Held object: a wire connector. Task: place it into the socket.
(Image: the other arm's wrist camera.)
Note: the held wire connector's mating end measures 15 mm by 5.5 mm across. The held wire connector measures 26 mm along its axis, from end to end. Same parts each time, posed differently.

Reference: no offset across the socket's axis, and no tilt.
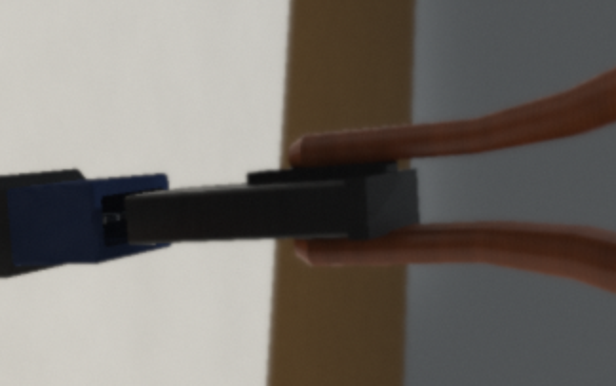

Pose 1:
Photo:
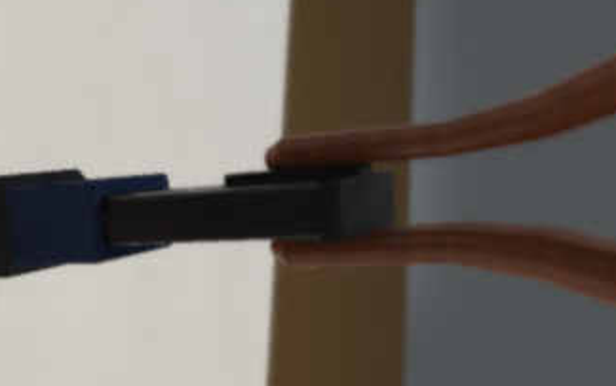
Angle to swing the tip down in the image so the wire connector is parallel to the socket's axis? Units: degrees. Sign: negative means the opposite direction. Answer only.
0
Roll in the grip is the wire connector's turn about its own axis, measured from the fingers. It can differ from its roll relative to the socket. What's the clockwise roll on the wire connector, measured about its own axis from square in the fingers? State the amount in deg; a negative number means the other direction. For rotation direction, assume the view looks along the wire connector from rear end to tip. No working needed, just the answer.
0
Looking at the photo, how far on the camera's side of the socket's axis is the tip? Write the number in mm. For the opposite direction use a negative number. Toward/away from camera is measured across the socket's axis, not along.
0
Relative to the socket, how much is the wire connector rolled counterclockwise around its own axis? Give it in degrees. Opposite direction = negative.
0
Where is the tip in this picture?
(137,216)

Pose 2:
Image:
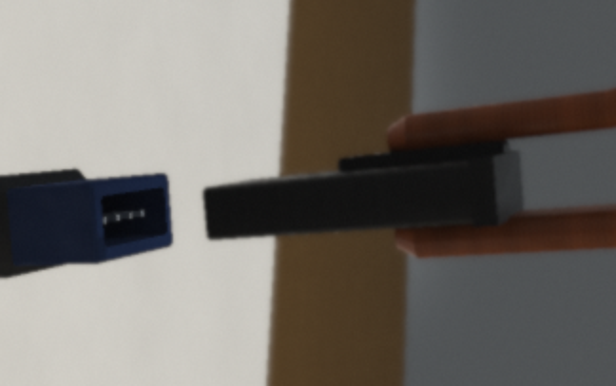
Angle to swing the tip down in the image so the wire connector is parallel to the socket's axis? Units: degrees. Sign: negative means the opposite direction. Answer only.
-2
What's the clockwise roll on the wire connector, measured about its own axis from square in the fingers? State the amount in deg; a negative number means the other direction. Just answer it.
0
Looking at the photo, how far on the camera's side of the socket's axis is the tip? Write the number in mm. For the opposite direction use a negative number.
+5
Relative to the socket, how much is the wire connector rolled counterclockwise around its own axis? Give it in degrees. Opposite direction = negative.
0
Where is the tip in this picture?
(228,208)

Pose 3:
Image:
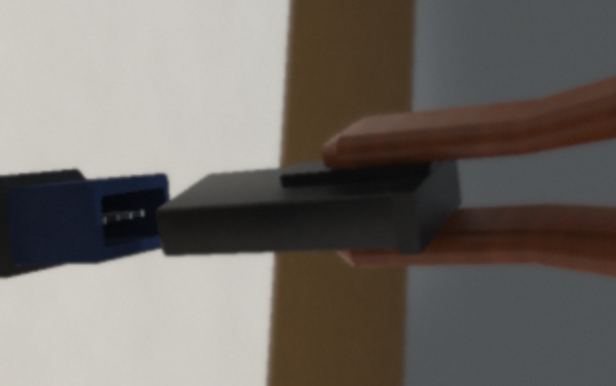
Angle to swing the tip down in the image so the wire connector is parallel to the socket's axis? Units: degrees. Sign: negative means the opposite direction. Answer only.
0
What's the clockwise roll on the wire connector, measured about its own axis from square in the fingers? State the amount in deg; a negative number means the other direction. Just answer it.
0
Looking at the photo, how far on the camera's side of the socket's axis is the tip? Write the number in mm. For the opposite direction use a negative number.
+2
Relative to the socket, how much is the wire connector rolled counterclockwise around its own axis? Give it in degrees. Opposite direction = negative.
+12
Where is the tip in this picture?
(186,213)

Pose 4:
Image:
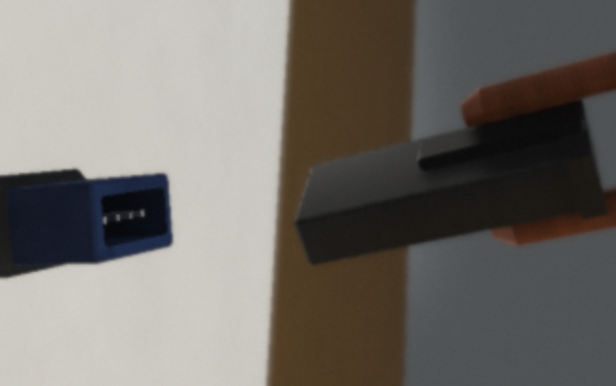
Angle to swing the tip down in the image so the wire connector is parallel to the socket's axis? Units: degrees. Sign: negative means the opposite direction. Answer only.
-10
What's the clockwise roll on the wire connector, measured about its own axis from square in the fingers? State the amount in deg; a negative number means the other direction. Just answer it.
-22
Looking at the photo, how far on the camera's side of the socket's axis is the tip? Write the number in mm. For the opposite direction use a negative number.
-2
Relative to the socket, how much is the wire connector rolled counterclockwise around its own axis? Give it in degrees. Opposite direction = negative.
+22
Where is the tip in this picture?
(309,214)

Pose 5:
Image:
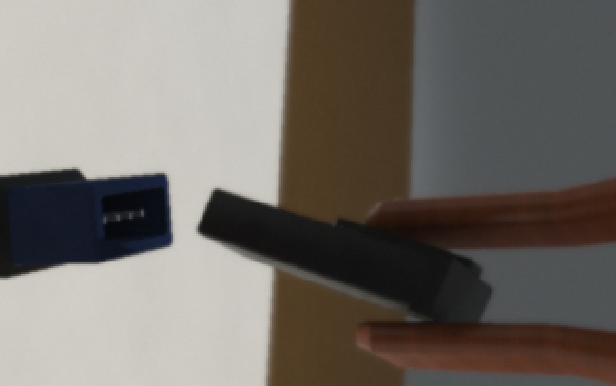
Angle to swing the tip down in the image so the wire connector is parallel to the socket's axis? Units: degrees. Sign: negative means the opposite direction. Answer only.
+20
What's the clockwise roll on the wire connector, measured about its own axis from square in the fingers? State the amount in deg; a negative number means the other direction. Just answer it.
-4
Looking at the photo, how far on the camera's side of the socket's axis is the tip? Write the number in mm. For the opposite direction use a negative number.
-5
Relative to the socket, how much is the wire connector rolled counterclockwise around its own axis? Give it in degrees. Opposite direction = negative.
-18
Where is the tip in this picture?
(230,223)

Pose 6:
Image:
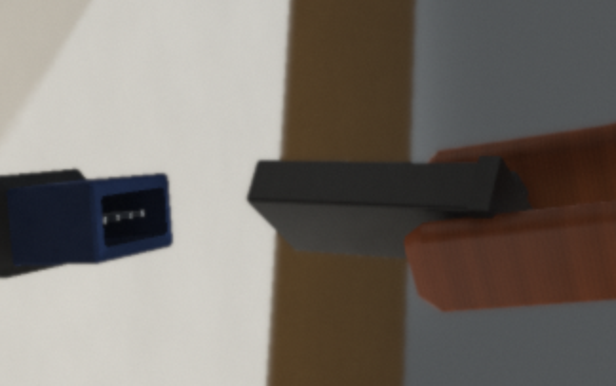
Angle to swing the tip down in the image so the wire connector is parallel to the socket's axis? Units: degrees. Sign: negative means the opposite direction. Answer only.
+6
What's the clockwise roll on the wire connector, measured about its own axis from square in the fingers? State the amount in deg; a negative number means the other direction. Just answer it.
-31
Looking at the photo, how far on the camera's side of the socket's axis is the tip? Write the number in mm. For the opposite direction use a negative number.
-14
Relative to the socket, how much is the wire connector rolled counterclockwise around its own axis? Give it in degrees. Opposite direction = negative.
-30
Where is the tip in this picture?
(276,206)

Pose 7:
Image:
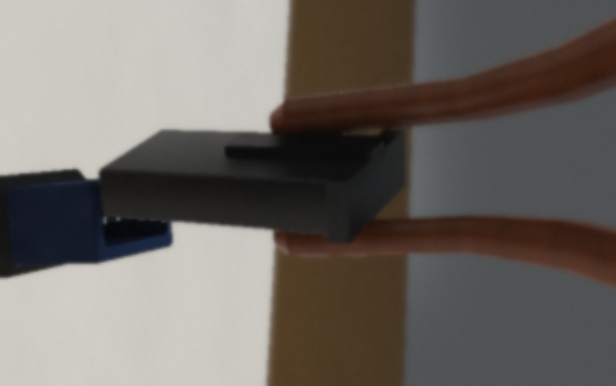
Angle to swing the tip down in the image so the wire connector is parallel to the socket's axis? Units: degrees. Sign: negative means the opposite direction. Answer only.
+7
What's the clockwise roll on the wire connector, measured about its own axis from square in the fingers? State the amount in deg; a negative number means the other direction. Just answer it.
-20
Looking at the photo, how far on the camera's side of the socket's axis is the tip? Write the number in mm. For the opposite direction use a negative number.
+6
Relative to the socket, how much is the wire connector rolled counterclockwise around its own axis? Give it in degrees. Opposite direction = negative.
+15
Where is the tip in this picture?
(132,171)
